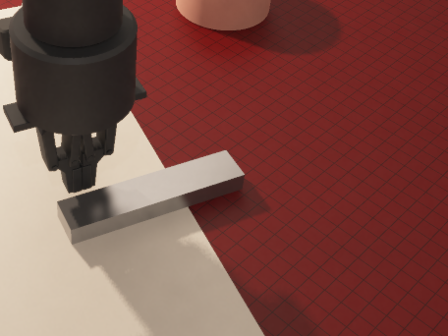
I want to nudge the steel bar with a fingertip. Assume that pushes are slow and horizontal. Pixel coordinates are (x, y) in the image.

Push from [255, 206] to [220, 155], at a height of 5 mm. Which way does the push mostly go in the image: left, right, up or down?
up

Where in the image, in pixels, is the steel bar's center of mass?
[152, 195]

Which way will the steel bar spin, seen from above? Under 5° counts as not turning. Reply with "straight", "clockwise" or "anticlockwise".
anticlockwise
